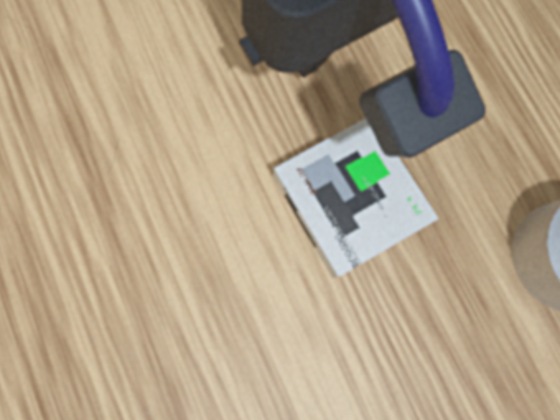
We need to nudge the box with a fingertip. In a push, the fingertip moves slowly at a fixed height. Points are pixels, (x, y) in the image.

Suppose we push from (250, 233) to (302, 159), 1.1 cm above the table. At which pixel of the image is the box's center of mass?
(351, 197)

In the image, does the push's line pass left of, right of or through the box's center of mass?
Left of it

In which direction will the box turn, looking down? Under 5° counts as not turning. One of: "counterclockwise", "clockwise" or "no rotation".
clockwise
